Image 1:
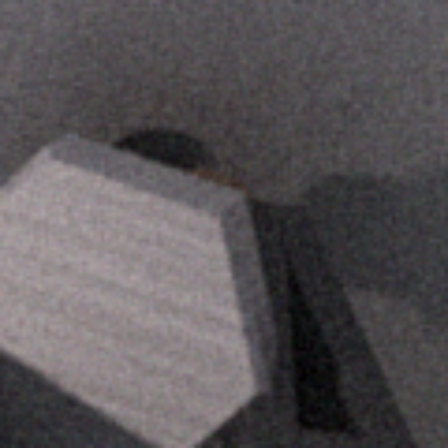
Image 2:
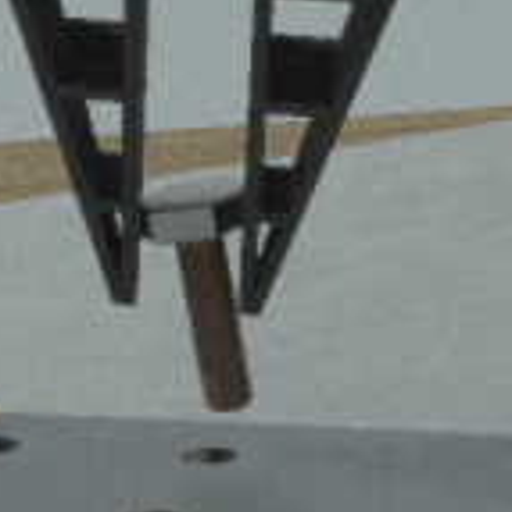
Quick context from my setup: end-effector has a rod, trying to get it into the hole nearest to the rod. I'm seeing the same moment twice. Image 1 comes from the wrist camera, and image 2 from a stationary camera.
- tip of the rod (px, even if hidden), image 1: [207, 228]
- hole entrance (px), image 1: [159, 197]
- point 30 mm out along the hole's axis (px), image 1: [128, 306]
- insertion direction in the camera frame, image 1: [0.03, -0.16, 0.99]
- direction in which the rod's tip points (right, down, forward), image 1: [0.17, -0.13, 0.98]
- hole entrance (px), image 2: [209, 455]
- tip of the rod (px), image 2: [230, 407]
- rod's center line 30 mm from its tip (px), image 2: [191, 194]
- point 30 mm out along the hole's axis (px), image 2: [203, 242]
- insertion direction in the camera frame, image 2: [0.03, 0.91, 0.41]
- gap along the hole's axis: 7 mm
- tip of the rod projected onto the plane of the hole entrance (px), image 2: [231, 455]
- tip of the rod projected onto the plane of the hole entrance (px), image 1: [211, 206]
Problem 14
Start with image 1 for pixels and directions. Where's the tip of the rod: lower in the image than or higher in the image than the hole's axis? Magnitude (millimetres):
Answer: lower, 1 mm
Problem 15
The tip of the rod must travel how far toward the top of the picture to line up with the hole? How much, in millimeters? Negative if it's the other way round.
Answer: 1
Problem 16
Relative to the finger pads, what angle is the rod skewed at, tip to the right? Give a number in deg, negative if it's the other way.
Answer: 14.0
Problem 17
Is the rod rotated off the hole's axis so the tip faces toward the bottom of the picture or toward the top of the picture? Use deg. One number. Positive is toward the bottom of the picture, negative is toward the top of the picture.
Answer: 1.4
